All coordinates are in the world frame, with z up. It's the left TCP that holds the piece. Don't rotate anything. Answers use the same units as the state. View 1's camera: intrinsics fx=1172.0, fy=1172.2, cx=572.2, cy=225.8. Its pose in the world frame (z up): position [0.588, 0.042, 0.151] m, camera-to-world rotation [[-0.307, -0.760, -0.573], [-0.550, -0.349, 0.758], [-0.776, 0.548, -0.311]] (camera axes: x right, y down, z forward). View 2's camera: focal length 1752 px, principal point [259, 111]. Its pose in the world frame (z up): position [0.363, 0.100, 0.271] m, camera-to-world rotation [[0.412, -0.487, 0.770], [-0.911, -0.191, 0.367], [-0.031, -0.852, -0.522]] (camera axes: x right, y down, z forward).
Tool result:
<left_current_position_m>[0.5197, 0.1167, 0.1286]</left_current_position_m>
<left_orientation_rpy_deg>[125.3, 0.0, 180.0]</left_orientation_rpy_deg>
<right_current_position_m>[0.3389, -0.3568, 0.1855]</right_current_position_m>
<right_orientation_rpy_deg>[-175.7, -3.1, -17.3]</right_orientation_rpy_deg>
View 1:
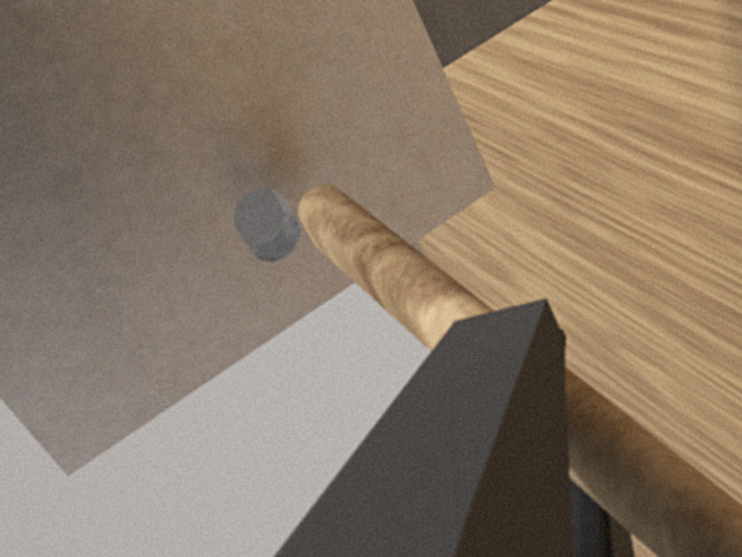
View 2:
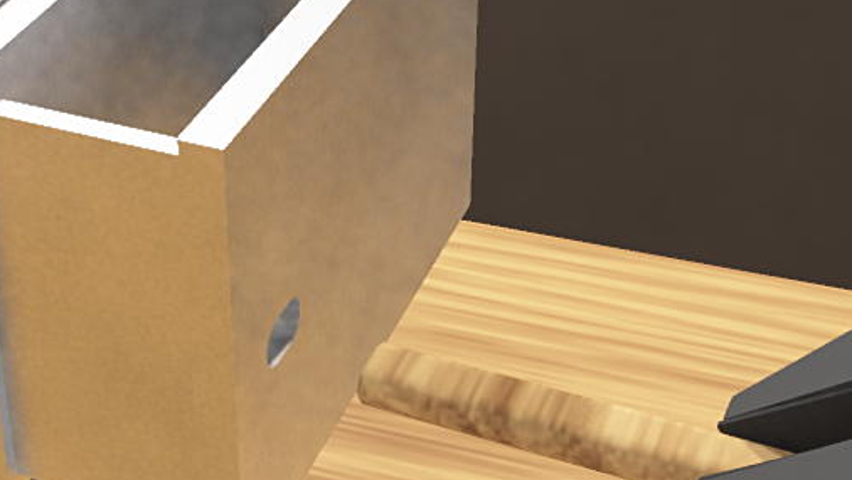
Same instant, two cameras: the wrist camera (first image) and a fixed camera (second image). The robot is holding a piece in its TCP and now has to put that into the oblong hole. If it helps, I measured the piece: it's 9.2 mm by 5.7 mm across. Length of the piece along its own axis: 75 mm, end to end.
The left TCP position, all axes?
[0.5197, 0.1167, 0.1286]
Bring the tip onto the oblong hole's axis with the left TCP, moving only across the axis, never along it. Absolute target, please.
[0.5173, 0.1167, 0.1335]
